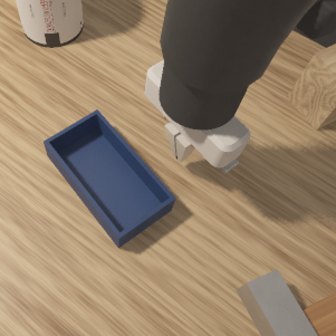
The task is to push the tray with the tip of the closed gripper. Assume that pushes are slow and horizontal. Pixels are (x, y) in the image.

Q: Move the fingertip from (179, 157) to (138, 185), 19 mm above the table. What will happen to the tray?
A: It slides, and turns clockwise by about 15° (seen from above).
